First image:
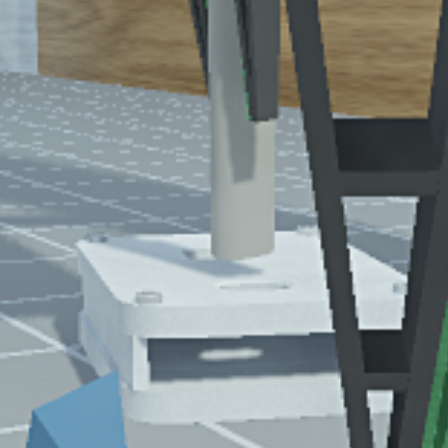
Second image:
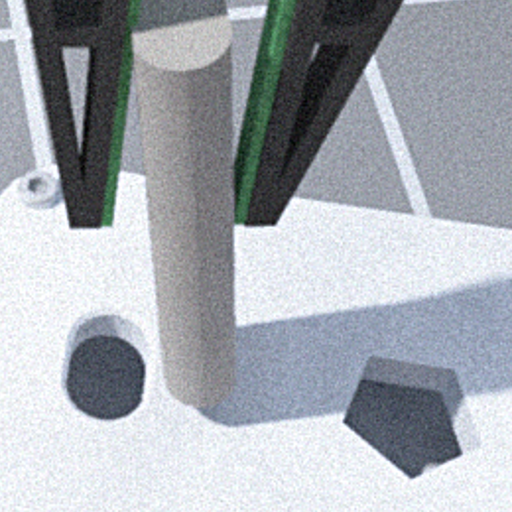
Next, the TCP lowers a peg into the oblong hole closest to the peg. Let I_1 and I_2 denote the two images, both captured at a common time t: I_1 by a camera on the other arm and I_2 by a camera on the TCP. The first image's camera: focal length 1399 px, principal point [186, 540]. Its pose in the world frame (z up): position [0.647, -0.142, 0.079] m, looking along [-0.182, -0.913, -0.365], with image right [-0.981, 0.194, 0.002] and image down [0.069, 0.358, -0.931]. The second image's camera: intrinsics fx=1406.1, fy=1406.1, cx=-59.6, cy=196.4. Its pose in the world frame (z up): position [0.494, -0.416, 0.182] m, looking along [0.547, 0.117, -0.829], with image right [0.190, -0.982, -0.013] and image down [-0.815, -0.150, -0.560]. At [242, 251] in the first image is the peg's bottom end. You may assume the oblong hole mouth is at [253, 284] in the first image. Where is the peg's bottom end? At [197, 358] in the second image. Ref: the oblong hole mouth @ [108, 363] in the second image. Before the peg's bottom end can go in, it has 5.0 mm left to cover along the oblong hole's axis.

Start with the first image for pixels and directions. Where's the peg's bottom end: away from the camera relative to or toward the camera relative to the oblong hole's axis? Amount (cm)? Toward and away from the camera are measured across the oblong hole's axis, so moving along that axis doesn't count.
1.01 cm away
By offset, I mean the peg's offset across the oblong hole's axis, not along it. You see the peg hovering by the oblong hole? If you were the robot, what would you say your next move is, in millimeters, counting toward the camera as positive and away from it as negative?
+10.1 mm
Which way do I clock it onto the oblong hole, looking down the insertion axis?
Clockwise
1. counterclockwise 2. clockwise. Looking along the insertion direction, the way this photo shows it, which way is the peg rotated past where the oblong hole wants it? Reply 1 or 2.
1
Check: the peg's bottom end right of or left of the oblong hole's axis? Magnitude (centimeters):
0.25 cm left
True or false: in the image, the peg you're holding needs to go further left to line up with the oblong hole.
False
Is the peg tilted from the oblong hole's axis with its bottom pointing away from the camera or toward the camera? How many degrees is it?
10 deg away
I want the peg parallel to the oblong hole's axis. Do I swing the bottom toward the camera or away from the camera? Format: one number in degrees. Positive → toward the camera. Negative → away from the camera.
10
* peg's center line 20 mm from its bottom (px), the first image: [242, 156]
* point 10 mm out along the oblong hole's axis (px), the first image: [254, 235]
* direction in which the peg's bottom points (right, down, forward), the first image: [0.02, 0.85, 0.52]
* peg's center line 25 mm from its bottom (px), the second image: [190, 235]
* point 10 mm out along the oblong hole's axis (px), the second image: [116, 325]
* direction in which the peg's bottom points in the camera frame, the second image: [0.17, 0.62, 0.76]
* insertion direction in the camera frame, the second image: [0.01, 0.56, 0.83]
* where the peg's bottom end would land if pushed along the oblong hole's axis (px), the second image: [192, 377]
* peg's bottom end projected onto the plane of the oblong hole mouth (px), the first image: [242, 275]
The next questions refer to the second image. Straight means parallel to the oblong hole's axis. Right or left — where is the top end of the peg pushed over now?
It is pushed over to the left.
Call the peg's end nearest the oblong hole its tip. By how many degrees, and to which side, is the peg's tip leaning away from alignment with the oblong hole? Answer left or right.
10 degrees, right
